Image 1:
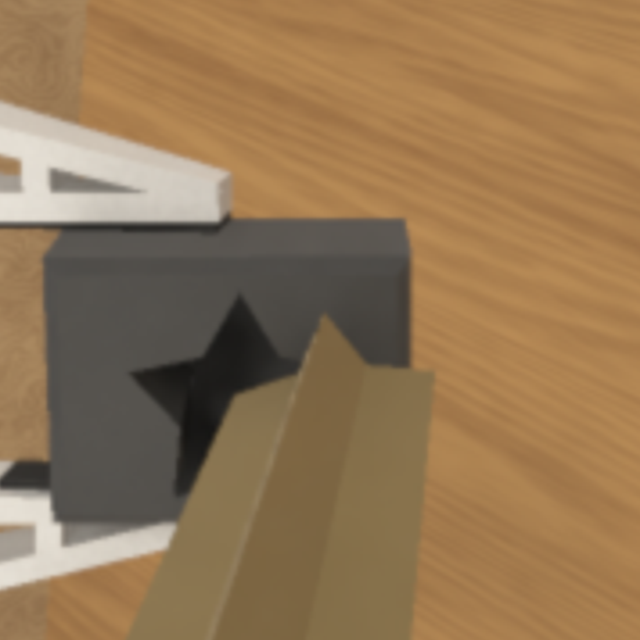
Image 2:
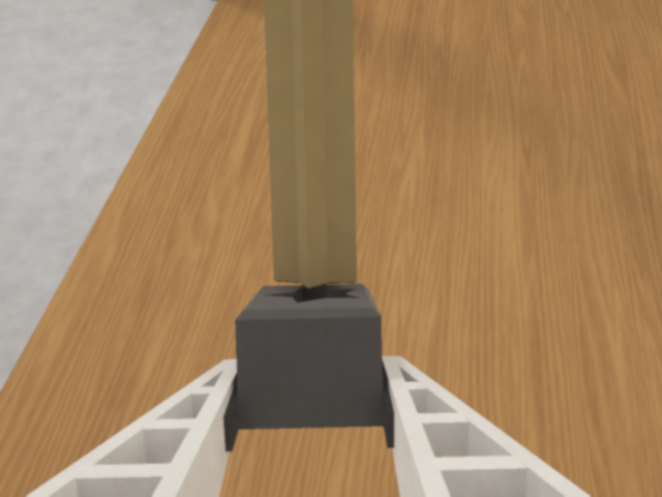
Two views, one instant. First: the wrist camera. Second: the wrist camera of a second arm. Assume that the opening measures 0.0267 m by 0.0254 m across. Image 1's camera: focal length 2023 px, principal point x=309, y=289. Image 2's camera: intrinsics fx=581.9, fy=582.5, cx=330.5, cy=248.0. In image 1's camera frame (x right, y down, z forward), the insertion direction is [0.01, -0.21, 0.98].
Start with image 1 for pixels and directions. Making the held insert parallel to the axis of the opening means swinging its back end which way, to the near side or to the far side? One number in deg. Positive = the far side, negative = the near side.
-0.4
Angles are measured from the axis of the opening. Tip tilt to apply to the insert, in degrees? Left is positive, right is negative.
+4.1°
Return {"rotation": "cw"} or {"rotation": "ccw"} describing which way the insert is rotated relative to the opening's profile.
{"rotation": "ccw"}
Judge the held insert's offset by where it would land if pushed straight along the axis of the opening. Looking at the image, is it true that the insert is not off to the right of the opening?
No
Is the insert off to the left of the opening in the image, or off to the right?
It's off to the right.
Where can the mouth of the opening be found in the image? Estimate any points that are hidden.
x=241, y=407
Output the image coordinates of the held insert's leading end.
x=339, y=413
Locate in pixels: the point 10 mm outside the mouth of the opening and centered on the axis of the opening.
x=237, y=431
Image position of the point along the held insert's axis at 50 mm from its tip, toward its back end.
x=302, y=560
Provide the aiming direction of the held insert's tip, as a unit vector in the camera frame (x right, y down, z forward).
[0.08, -0.21, 0.97]
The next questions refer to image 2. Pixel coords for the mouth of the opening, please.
x=316, y=294
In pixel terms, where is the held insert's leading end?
x=317, y=279
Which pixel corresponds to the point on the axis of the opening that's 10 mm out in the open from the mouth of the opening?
x=315, y=256
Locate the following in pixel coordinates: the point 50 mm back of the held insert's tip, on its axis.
x=313, y=98
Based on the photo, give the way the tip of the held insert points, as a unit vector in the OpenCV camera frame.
[0.02, 0.99, 0.15]
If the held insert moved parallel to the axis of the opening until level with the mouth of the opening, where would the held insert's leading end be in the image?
x=317, y=287
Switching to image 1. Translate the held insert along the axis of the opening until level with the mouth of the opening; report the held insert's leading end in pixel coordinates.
x=339, y=408
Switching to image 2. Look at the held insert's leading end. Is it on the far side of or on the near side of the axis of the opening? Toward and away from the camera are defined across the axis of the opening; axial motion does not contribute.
far side
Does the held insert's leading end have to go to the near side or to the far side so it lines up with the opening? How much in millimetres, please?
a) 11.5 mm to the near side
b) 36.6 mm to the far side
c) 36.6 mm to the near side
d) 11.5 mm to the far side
a
